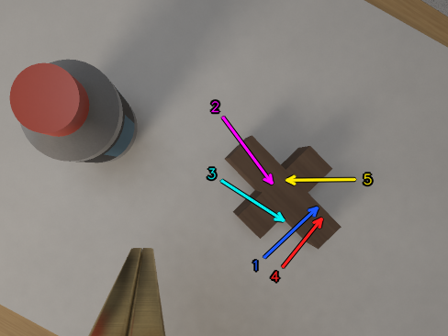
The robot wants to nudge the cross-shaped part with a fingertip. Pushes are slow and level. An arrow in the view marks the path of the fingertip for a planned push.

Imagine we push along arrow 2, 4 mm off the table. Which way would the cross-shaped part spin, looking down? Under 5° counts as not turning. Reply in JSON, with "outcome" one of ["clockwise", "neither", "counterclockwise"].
{"outcome": "neither"}
